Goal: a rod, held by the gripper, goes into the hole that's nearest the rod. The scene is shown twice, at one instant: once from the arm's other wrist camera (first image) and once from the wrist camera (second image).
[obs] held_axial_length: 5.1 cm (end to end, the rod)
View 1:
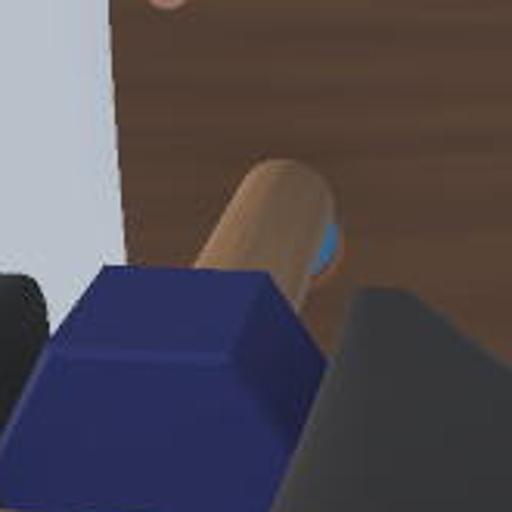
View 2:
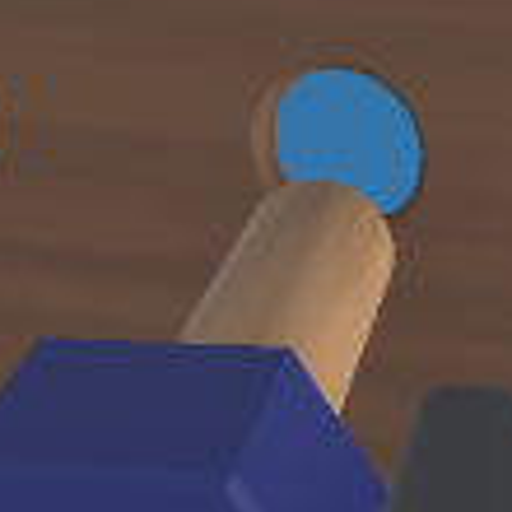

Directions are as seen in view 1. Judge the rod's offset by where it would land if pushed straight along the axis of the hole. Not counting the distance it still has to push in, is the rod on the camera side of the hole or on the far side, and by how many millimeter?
On the camera side, 5 mm.
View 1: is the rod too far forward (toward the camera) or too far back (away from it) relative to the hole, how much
too far forward, 5 mm
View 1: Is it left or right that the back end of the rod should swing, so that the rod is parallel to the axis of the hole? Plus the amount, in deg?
11° right
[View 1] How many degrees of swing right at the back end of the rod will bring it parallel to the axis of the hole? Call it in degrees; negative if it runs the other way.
11
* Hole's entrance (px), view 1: [286, 241]
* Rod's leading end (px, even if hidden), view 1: [287, 201]
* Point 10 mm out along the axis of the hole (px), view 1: [289, 281]
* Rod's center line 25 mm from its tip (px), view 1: [234, 314]
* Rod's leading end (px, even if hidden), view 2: [322, 244]
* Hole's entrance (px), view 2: [338, 151]
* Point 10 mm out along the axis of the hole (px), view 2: [278, 204]
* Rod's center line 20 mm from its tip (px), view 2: [259, 375]
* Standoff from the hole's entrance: 3 mm
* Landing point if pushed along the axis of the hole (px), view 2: [337, 229]
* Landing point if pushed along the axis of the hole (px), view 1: [286, 191]
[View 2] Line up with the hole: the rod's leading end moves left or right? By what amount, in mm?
0 mm
